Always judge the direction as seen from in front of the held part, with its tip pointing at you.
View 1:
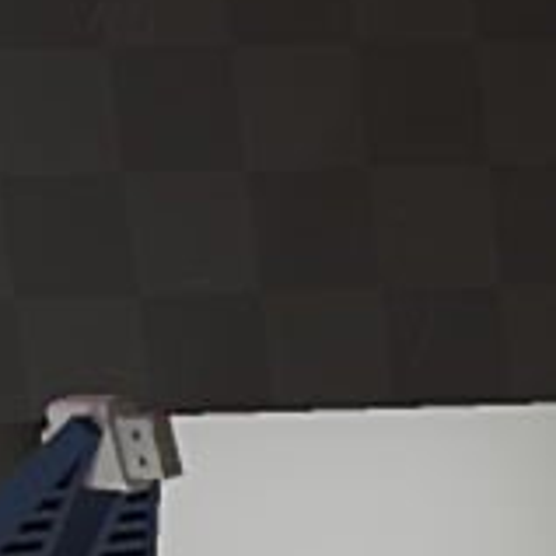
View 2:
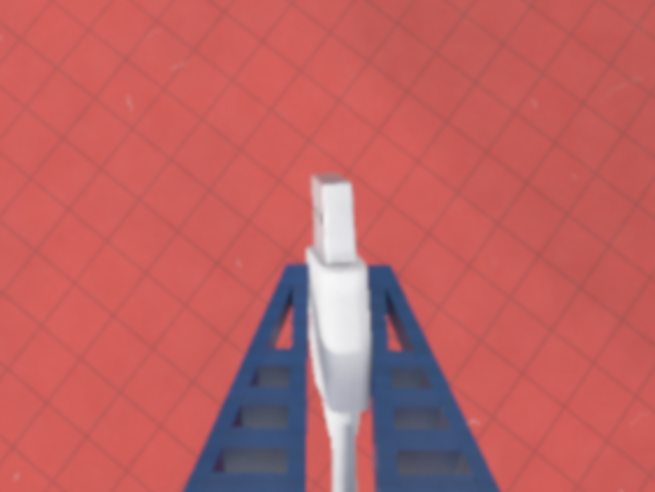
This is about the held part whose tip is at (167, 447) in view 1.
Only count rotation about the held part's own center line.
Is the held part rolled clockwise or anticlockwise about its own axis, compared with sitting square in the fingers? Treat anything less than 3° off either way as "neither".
anticlockwise

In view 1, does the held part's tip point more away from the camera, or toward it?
toward
